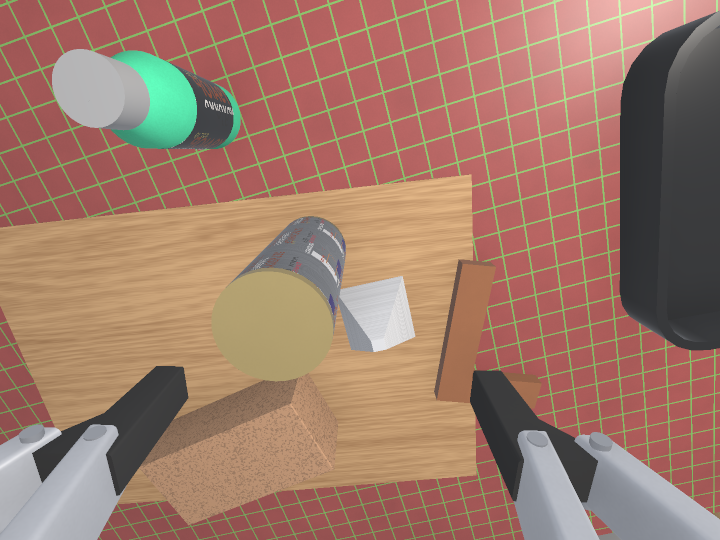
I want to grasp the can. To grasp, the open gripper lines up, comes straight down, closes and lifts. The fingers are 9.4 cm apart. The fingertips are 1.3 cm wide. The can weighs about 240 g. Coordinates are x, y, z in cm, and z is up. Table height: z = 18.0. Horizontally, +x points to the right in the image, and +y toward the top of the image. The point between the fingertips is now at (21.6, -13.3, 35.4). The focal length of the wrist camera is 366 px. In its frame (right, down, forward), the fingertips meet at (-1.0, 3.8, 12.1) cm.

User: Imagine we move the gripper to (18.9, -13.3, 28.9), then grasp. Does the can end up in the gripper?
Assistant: Yes.

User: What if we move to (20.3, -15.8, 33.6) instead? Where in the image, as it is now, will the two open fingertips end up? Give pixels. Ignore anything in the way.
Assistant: (185, 410) and (421, 413)

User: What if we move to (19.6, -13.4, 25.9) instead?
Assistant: (228, 286) and (391, 288)

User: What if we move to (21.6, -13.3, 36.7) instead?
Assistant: (166, 408) and (483, 413)

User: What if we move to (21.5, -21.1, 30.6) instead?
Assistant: (248, 455) and (428, 458)

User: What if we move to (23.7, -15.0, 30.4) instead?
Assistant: (284, 350) and (482, 353)

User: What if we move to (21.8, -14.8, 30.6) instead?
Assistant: (243, 348) and (444, 351)

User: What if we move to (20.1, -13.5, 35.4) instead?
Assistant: (144, 389) and (427, 393)

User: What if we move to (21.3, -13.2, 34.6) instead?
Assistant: (189, 367) and (457, 370)
